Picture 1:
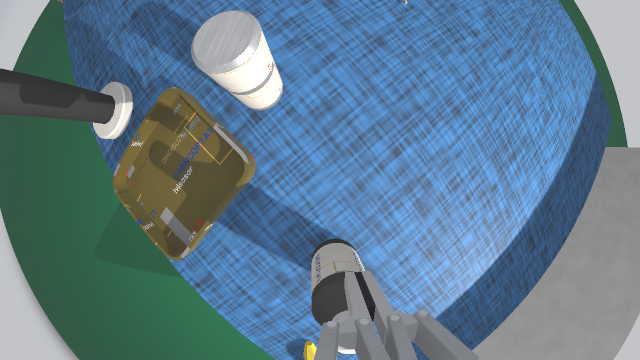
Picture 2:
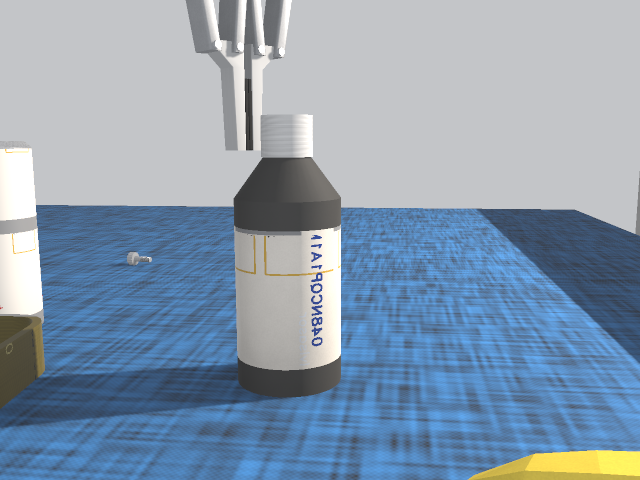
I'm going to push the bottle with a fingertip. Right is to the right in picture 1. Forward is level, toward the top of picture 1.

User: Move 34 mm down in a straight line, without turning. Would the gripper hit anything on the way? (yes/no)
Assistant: no
